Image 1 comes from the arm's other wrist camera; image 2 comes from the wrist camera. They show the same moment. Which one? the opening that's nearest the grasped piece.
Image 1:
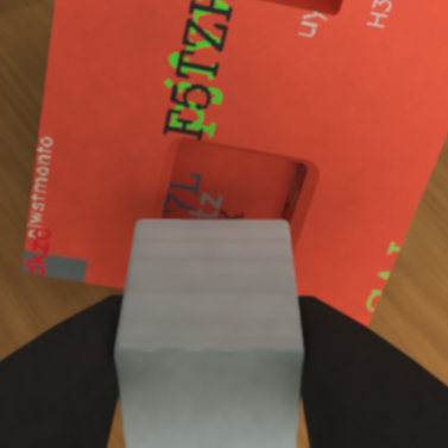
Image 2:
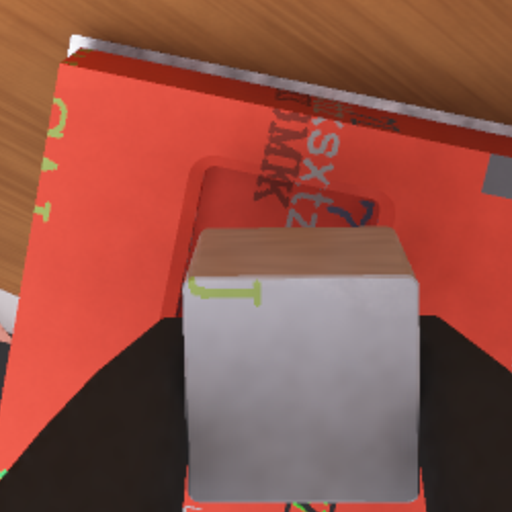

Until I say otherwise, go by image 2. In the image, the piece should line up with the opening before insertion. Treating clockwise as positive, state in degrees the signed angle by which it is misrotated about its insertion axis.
-12.8°
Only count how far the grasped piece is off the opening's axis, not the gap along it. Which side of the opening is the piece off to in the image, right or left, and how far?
Right, 3.4 mm
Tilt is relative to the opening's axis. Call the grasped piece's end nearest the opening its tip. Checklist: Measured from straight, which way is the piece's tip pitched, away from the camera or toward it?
The tip is pitched 5.3° away from the camera.
